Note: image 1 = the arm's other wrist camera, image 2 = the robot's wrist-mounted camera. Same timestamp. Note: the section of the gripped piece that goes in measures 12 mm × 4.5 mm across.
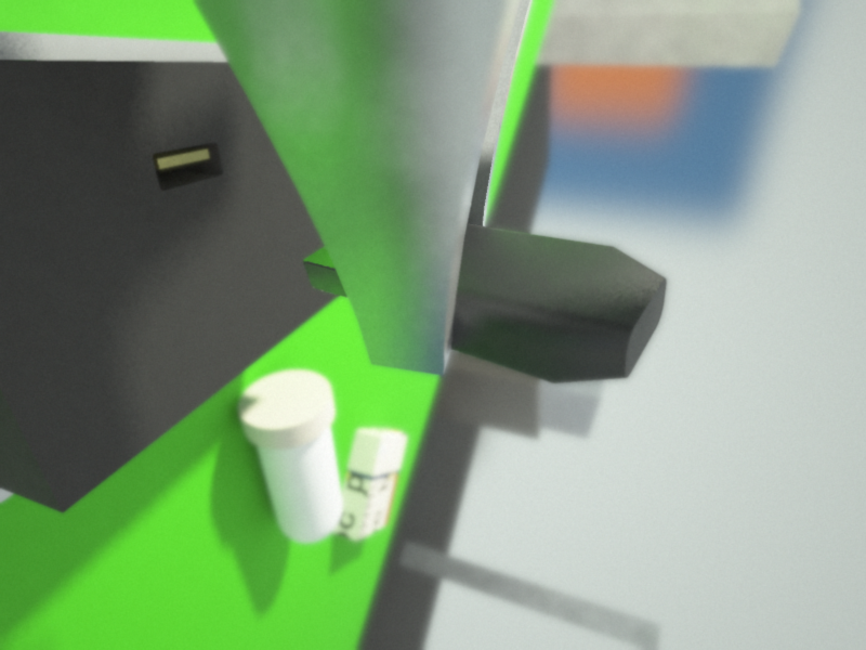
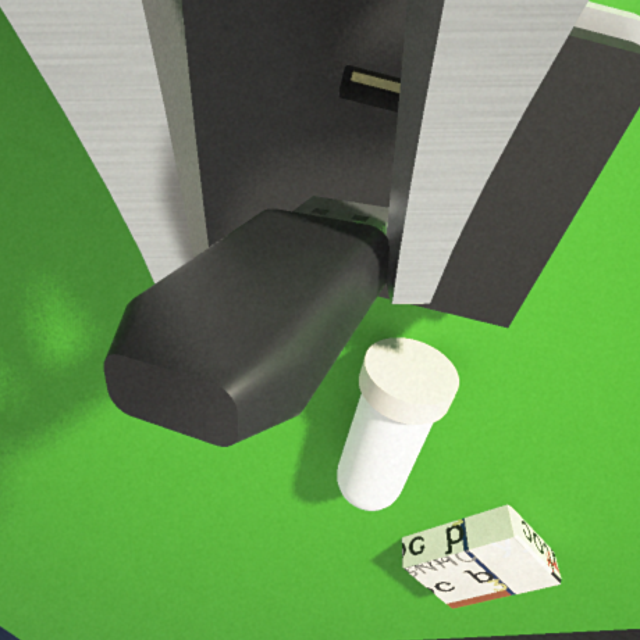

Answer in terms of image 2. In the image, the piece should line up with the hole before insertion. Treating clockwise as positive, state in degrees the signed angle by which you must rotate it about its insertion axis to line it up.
+12°
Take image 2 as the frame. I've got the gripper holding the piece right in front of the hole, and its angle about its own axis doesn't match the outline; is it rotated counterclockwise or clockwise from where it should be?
It's rotated 12° counterclockwise from where it should be.
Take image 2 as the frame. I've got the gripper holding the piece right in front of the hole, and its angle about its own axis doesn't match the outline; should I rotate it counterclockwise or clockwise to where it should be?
Rotate it 12° clockwise.
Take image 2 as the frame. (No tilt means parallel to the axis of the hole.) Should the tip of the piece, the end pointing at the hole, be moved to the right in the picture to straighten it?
No
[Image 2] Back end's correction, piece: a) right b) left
a
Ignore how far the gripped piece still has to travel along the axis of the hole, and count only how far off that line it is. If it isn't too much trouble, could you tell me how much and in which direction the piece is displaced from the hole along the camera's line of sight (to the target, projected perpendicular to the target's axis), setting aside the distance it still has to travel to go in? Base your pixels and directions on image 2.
10.0 mm away from the camera
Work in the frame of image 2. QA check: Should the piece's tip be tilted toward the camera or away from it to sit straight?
The tip should be tilted 8° toward the camera.
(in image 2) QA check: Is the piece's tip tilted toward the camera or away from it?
The tip is tilted 8° away from the camera.
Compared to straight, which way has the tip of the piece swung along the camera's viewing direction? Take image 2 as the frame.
Away from the camera
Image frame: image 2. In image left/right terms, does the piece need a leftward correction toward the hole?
No
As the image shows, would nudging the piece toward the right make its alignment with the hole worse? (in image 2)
No
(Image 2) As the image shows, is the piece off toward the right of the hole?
No
